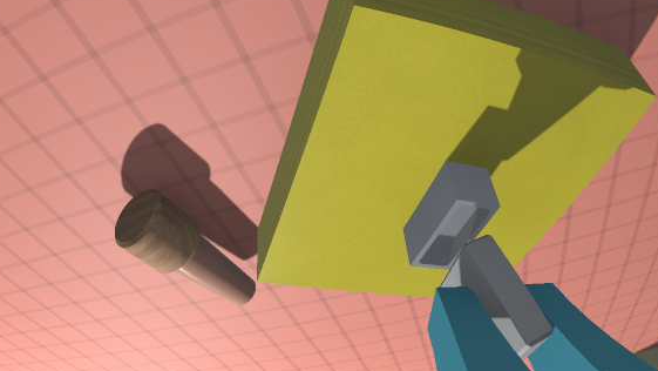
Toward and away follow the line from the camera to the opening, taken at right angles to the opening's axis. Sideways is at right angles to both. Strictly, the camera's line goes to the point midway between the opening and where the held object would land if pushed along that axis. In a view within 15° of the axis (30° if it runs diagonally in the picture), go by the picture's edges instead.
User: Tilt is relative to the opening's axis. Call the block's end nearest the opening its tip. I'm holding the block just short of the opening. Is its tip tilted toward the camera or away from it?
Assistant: Toward the camera.
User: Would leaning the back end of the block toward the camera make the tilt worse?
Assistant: No
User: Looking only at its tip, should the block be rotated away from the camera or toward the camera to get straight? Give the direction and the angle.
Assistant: Away from the camera, 12.2°
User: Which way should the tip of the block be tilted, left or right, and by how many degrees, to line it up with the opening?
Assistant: Right, 18.4 degrees
